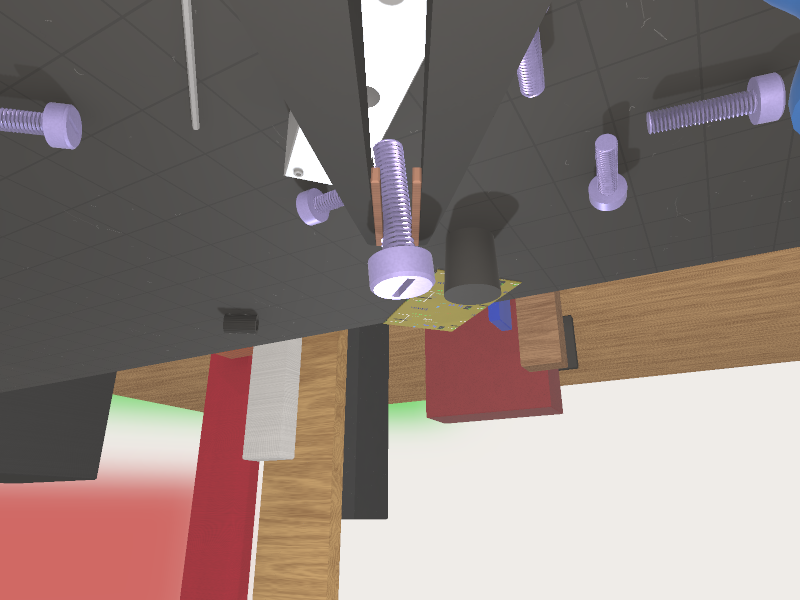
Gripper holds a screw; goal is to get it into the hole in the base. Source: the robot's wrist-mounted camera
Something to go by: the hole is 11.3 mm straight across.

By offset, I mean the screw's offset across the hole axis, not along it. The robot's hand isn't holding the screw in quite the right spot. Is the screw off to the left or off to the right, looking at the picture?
It's off to the right.
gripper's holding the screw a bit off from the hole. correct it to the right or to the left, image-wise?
to the left
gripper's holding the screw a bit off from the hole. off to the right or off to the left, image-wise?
to the right
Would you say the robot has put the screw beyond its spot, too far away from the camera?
No
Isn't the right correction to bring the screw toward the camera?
No
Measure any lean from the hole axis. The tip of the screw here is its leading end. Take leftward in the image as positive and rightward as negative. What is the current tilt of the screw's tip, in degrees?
6°
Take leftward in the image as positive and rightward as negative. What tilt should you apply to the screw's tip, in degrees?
-6°
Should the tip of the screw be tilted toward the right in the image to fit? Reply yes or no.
yes
